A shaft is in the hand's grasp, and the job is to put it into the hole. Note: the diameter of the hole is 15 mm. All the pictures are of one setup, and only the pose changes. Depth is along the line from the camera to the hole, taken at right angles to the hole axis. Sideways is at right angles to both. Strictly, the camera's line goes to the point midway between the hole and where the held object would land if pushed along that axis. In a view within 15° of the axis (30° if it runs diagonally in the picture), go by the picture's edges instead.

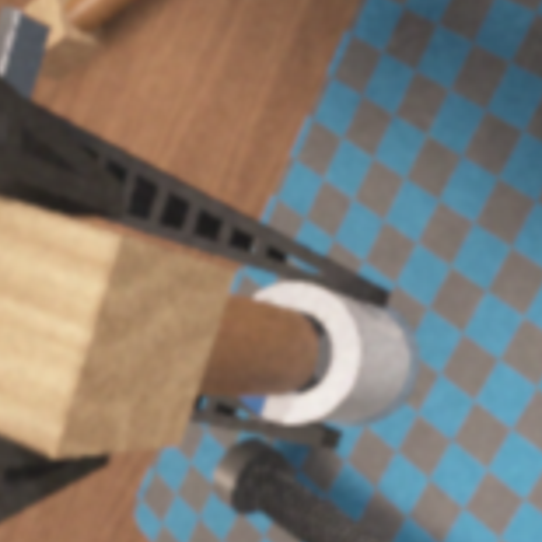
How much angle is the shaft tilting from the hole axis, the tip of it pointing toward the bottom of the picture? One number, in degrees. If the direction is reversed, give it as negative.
0.0

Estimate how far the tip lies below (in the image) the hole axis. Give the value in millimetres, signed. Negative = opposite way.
0

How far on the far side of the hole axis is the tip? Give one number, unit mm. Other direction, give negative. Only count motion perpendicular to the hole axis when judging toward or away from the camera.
0
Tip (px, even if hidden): [276, 351]
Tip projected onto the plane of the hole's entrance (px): [290, 352]
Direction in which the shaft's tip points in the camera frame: [0.39, -0.01, 0.92]

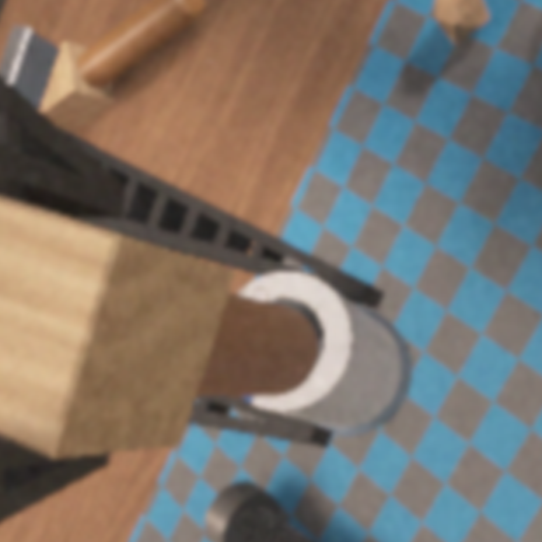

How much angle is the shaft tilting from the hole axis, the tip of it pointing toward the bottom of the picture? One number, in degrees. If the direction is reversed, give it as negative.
-4.8

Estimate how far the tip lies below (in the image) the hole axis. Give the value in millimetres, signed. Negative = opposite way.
+2

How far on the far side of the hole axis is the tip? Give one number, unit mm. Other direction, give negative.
-3
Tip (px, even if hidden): [276, 351]
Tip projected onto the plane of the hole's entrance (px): [290, 357]
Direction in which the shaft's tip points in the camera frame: [0.39, -0.01, 0.92]

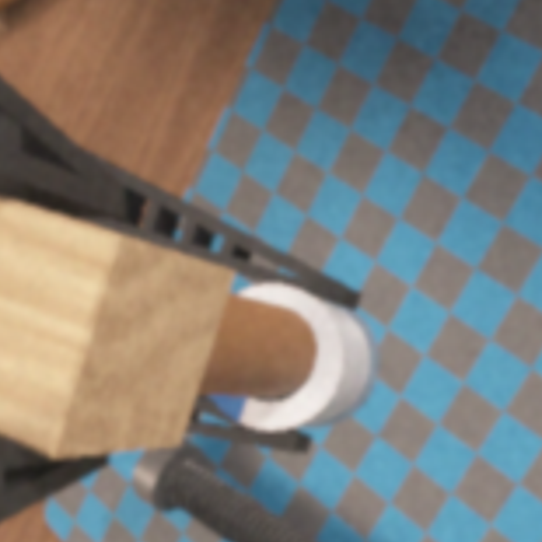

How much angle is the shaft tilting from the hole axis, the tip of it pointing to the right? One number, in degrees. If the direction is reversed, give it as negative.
+6.9

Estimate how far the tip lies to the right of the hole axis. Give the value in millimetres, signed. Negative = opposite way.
+1

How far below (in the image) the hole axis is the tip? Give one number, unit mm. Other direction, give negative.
-1
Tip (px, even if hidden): [276, 351]
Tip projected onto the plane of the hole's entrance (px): [277, 351]
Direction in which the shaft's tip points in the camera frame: [0.39, -0.01, 0.92]
